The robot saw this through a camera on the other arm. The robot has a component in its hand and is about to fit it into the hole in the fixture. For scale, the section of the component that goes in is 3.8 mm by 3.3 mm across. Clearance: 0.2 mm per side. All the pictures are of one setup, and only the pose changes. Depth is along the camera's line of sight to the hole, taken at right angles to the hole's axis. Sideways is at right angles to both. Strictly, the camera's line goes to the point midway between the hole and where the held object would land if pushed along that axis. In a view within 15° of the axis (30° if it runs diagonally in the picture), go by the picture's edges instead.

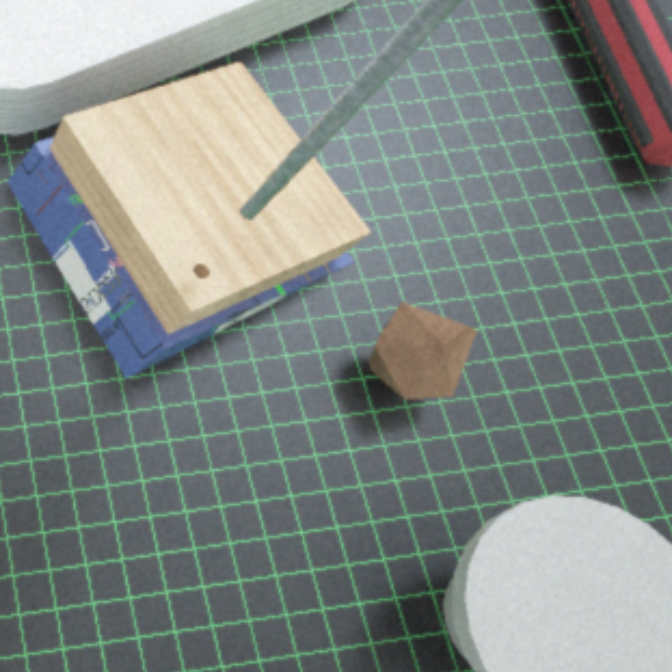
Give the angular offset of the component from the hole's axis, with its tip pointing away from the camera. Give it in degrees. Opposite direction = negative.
0.0
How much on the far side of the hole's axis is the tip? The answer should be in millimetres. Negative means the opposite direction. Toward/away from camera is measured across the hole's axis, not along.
4.0

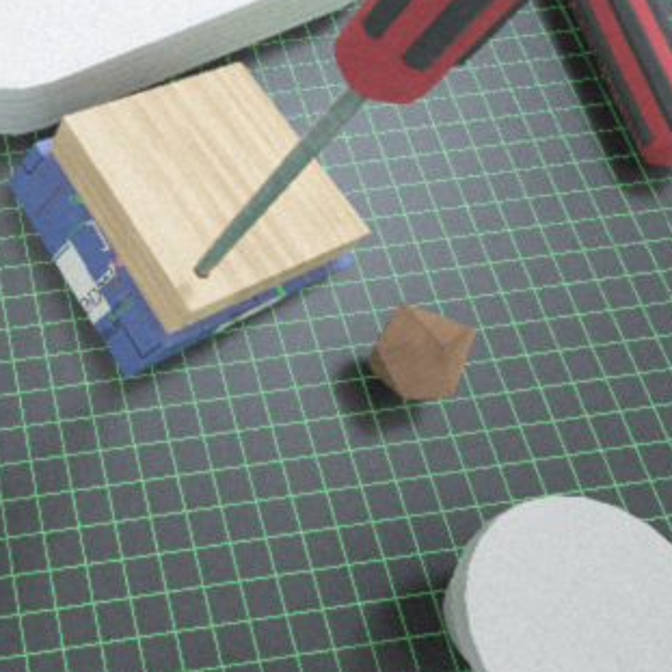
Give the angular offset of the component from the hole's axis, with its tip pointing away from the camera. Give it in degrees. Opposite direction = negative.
3.8
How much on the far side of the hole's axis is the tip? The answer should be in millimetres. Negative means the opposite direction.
-3.6

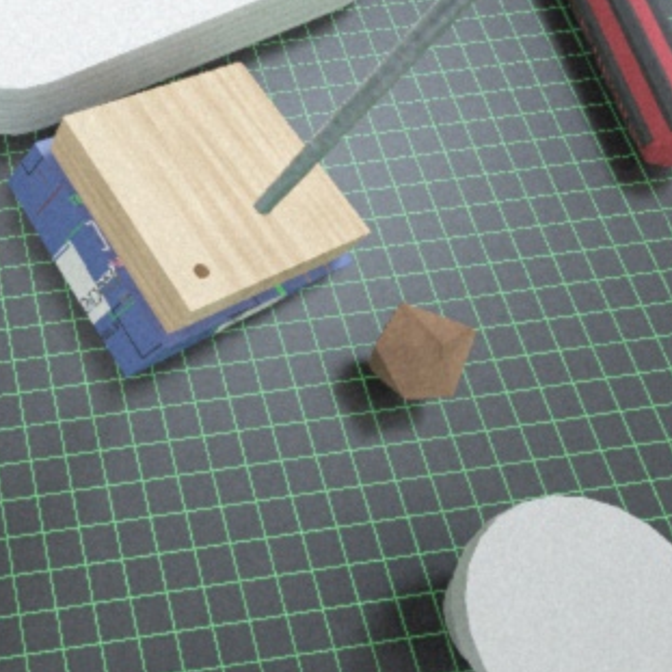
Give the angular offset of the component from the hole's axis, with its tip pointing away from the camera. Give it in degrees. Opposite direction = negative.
-1.0
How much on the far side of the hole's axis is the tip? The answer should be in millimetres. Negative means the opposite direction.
0.0

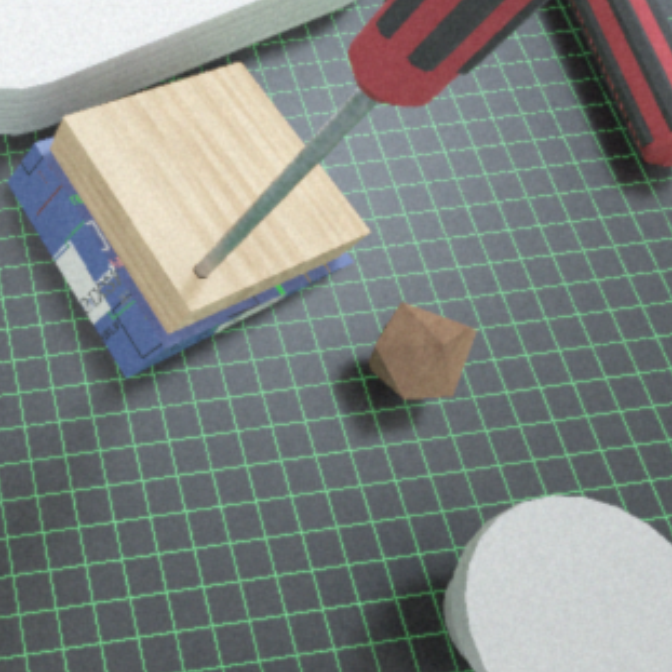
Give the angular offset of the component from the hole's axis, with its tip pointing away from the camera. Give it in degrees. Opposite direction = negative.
0.0
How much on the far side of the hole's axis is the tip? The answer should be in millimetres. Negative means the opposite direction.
0.0

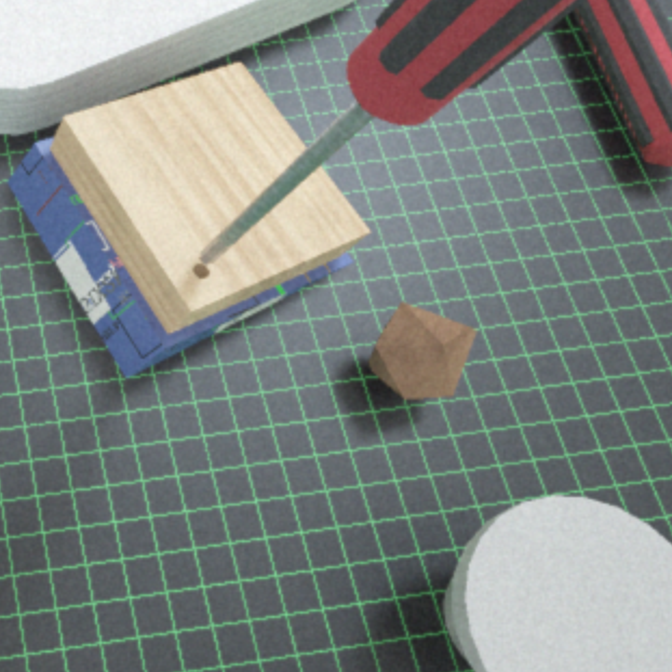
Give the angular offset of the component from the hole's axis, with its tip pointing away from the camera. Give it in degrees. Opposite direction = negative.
6.3
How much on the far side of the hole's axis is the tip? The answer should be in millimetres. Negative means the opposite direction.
1.8
